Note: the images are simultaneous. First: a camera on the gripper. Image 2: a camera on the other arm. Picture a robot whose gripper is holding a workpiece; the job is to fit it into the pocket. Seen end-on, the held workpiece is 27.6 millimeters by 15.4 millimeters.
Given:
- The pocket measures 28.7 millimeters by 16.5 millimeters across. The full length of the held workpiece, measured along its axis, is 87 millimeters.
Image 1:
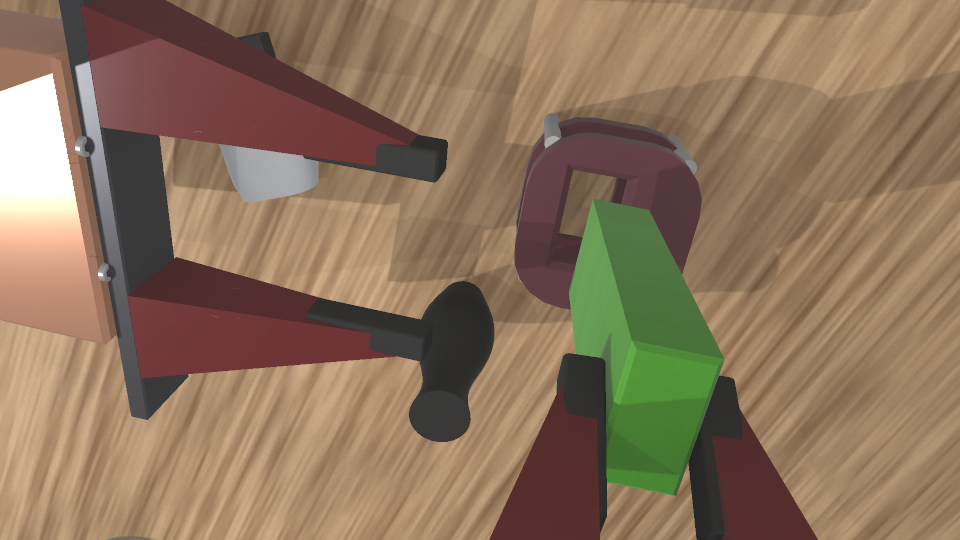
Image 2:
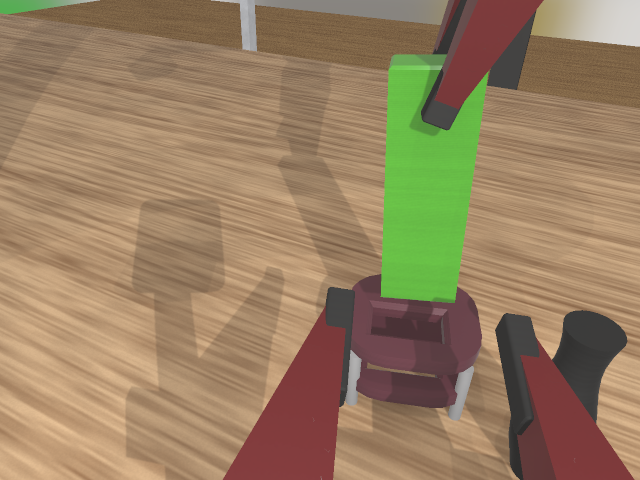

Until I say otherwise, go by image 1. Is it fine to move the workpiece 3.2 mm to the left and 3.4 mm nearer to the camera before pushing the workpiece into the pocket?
Not yet. Tilt the workpiece's rear end 4° further from the camera, pivoting on its tip. Then make that move, and guide it straight in.
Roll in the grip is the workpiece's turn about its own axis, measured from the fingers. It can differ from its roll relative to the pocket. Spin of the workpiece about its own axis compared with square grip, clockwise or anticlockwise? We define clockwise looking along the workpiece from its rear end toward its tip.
clockwise
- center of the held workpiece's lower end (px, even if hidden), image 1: (607, 250)
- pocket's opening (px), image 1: (590, 223)
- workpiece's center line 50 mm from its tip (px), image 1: (629, 329)
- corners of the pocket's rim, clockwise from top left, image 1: (573, 171), (630, 182), (607, 272), (552, 263)
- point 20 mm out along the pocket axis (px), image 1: (595, 250)
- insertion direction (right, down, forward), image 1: [0.07, -0.42, 0.91]
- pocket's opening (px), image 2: (408, 321)
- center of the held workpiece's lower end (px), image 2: (417, 289)
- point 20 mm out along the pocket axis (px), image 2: (414, 282)
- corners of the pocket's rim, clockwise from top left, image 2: (373, 303), (443, 312), (445, 340), (371, 331)
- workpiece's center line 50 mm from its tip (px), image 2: (427, 173)
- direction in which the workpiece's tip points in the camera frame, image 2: [0.04, 0.83, 0.55]
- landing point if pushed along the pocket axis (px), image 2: (412, 314)
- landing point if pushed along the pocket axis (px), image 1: (603, 232)
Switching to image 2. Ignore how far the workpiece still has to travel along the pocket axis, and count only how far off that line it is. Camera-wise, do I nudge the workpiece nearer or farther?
nearer
